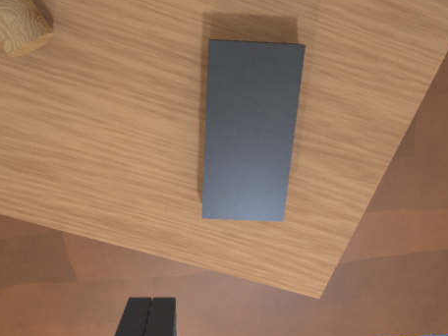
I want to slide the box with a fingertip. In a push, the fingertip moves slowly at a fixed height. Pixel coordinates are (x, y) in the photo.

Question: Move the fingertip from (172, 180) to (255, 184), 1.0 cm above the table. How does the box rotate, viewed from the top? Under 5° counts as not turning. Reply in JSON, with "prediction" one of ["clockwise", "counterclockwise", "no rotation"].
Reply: {"prediction": "counterclockwise"}
